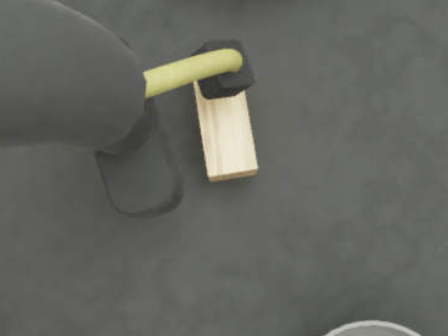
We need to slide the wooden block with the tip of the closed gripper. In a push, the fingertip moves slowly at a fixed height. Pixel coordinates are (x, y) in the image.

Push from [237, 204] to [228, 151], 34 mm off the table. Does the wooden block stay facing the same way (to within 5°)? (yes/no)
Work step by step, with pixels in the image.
In the image, it goes mostly up.
The center of mass is at [223, 117].
The push's line passes through the center of mass.
Pushing up, through the center of mass, slides it with almost no turn.
Answer: yes
